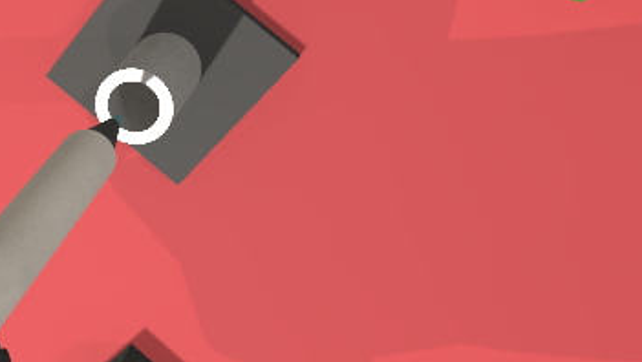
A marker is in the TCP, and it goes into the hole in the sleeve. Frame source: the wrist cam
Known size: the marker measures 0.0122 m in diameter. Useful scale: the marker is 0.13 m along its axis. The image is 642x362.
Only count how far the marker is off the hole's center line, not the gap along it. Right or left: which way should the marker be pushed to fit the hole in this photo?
It should be pushed to the right.

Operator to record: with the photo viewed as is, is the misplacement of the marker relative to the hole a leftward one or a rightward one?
Leftward

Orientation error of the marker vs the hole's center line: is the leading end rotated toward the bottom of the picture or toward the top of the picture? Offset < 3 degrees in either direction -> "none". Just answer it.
none

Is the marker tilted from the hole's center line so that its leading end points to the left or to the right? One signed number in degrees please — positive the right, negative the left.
-1

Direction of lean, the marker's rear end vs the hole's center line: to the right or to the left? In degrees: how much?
Right, 1 degree
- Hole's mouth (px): (133, 106)
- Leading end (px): (119, 116)
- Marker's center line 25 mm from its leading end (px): (87, 157)
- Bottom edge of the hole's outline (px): (131, 131)
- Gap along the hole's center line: 8.8 mm
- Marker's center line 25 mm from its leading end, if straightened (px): (86, 157)
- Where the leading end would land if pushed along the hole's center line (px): (129, 104)
